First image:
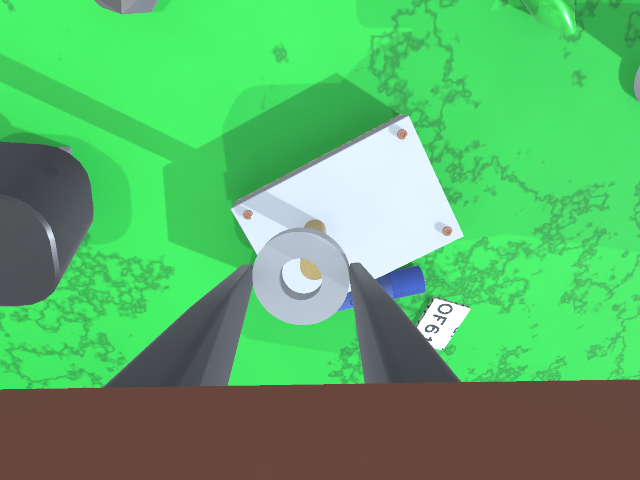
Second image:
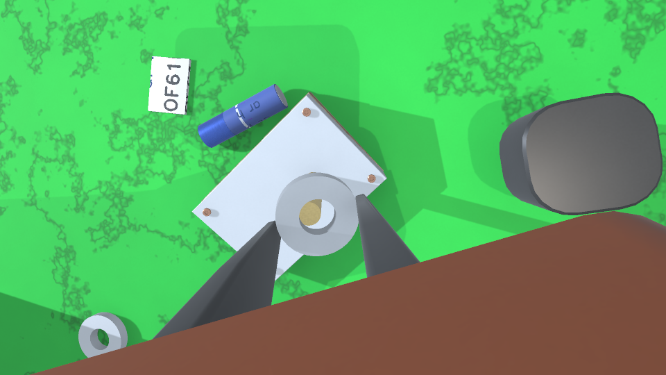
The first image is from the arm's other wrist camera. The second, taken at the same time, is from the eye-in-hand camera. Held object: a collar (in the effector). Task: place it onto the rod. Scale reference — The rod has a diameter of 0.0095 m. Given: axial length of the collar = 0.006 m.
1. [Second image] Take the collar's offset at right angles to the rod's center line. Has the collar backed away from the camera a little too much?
No
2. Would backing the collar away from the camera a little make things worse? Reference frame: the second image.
No
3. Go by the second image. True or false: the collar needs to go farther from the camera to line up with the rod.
True
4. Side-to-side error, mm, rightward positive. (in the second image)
2.9 mm
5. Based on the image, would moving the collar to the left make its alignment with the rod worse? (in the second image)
No
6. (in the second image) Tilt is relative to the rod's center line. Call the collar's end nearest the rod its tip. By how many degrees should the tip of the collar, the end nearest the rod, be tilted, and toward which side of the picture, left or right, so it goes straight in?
6° to the right
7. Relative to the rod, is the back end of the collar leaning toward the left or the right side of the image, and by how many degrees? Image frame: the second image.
Toward the right side, 6 degrees
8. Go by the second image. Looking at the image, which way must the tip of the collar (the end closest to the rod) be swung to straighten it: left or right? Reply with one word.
right
